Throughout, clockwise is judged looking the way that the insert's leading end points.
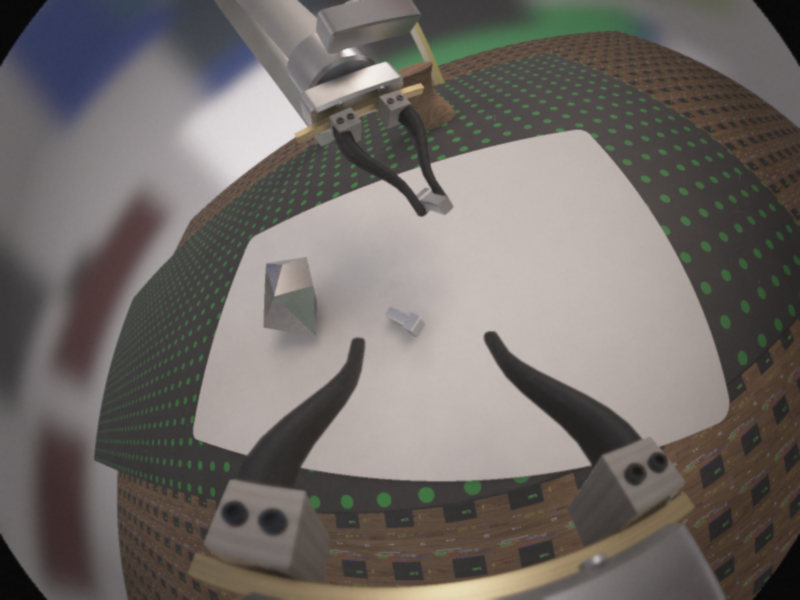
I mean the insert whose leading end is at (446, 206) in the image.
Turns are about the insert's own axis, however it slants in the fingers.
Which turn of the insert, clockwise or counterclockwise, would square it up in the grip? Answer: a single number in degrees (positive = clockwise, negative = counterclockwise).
-15

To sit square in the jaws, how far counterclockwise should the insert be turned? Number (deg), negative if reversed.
+15
